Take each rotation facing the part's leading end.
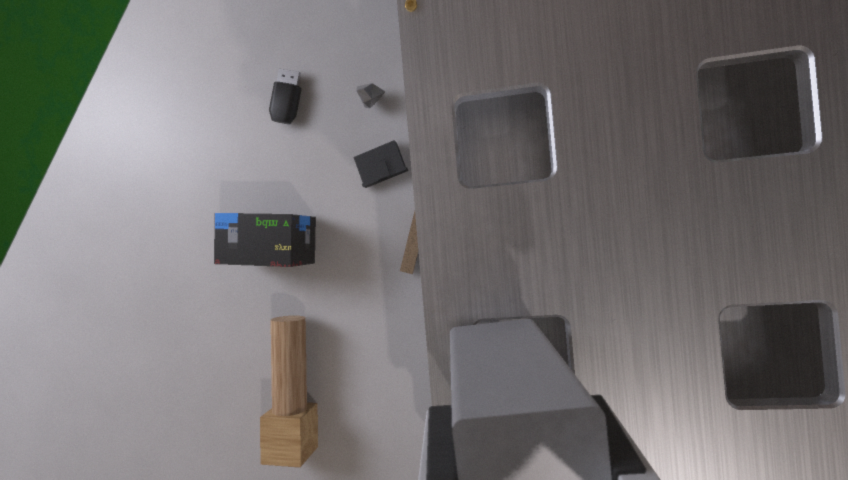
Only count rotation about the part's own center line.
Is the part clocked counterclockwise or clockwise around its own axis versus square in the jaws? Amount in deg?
Clockwise, 1.8°

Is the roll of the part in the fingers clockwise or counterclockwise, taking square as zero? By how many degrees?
Clockwise, 1.8°
